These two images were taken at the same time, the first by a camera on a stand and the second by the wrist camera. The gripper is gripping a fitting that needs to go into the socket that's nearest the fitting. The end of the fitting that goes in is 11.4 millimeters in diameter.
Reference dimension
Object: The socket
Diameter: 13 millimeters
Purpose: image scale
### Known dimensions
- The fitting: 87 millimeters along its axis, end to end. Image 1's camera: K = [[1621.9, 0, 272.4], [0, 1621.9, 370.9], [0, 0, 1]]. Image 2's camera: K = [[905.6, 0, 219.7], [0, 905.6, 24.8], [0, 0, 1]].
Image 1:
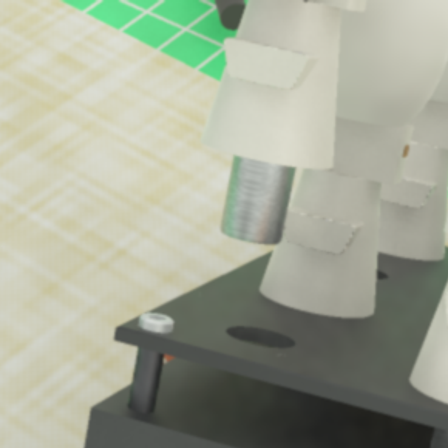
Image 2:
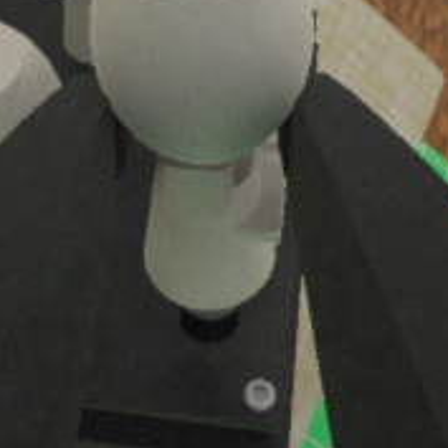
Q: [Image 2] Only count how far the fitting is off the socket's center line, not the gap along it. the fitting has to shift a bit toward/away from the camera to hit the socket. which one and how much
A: away, 5.4 mm
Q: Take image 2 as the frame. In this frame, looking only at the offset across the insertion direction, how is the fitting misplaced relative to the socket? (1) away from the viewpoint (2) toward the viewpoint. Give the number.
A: 2
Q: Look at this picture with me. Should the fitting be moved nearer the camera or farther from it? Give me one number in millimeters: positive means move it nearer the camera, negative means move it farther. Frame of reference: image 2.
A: -5.4 mm
